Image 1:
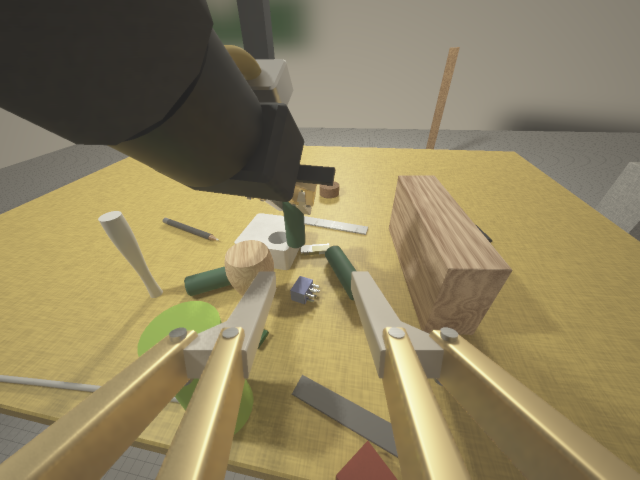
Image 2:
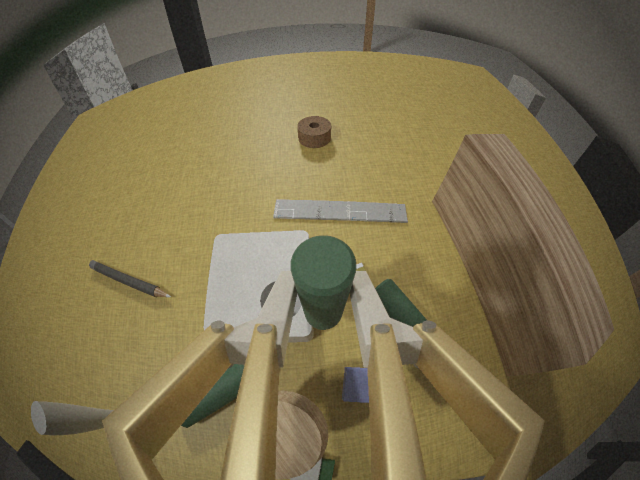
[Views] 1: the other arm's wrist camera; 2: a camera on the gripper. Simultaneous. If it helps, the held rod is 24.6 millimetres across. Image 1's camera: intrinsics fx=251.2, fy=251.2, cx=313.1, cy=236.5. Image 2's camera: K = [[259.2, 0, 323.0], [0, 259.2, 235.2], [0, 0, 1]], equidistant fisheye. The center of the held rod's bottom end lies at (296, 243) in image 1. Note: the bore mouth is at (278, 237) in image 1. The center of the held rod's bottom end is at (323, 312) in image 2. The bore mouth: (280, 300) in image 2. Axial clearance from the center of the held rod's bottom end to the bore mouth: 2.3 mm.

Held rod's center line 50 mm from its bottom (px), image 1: (293, 210)
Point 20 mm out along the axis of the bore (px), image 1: (277, 225)
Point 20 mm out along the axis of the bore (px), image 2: (275, 291)
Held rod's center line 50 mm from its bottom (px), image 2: (323, 288)
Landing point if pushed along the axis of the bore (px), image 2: (323, 312)
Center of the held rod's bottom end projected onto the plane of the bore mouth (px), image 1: (296, 244)

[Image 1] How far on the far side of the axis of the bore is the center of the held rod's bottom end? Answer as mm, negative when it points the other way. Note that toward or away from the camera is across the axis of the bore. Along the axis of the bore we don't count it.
-20.2

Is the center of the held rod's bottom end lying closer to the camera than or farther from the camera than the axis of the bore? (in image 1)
Closer

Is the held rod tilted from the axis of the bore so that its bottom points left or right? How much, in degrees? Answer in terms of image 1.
0°

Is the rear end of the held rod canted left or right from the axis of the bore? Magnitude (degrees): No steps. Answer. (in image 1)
0°
